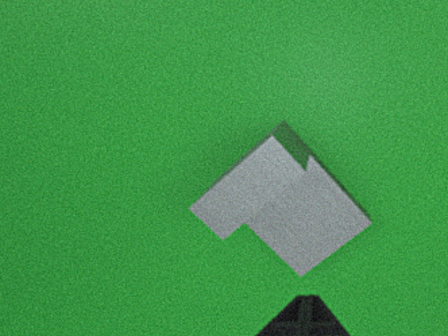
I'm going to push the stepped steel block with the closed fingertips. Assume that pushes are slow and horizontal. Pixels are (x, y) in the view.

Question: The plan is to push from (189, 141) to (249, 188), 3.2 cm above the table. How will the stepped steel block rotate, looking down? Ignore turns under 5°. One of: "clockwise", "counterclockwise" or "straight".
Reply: straight
